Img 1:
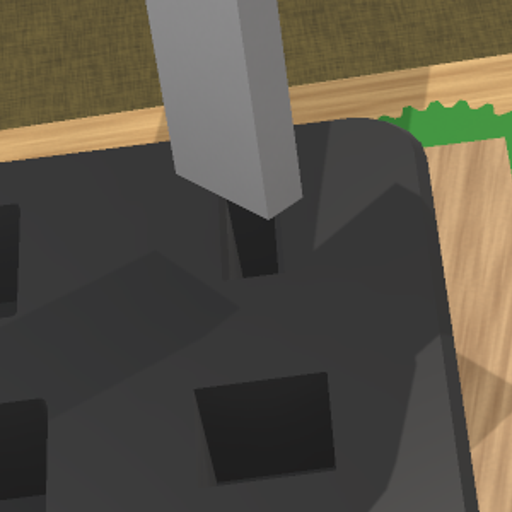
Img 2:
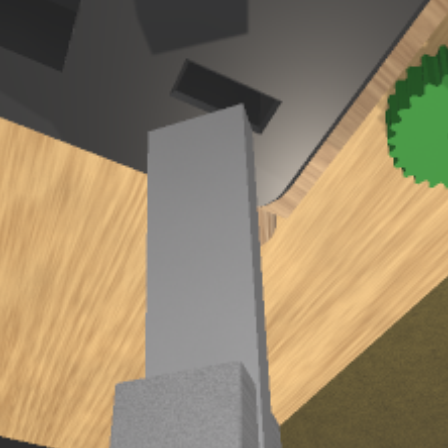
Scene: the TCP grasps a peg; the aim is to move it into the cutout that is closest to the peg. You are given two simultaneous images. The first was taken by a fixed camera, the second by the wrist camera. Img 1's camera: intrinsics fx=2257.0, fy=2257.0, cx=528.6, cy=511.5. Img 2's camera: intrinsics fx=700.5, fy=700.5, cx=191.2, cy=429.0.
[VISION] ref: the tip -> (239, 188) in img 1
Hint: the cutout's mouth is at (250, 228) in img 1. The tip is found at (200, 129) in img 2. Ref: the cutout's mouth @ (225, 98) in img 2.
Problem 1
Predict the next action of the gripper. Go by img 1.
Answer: Tilt the peg's tail end 2° left and 6° to the near side, pivoting on its tip. Turn it 43° clockwise, as seen from its tail end. Shift the peg 4.8 mm to the far side. Then push it straight in.
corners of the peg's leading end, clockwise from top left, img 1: (181, 176), (210, 158), (297, 200), (269, 219)
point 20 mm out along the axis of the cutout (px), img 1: (229, 124)
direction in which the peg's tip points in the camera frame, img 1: [0.04, 0.73, 0.68]
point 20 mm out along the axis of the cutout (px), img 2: (220, 167)
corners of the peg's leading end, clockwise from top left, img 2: (151, 131), (240, 104), (248, 127), (162, 152)
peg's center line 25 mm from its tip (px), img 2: (203, 231)
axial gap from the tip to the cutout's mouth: 12.0 mm
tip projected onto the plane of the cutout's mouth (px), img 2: (204, 89)
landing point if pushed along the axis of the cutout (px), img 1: (251, 249)
